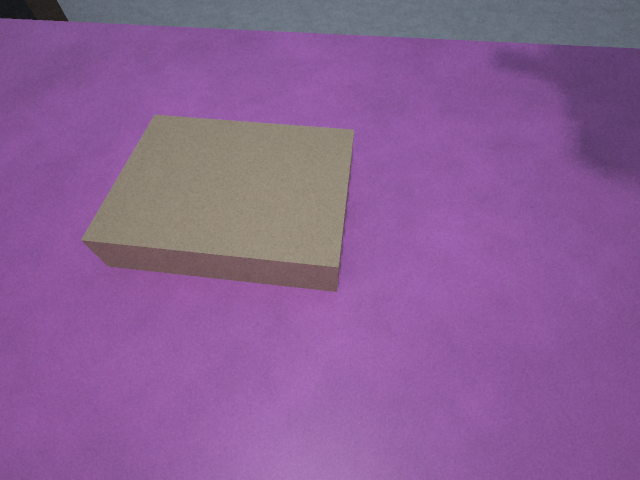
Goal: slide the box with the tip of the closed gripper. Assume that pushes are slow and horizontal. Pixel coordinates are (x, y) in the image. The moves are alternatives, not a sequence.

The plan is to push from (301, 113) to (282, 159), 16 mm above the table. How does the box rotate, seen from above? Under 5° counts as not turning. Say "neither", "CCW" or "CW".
CW

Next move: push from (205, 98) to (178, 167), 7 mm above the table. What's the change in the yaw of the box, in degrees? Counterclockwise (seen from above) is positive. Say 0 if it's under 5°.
21

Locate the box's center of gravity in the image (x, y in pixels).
(236, 194)

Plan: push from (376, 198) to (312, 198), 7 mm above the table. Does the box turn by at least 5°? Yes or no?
No

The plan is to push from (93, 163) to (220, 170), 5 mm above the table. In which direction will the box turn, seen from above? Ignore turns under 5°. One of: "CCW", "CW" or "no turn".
CW

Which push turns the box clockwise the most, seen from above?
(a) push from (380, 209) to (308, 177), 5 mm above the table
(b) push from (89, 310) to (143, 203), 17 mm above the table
(b)

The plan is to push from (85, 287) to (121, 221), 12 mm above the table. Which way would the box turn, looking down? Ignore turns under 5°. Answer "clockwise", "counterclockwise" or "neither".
clockwise

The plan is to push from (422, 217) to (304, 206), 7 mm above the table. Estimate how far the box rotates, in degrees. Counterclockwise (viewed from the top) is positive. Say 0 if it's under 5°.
0
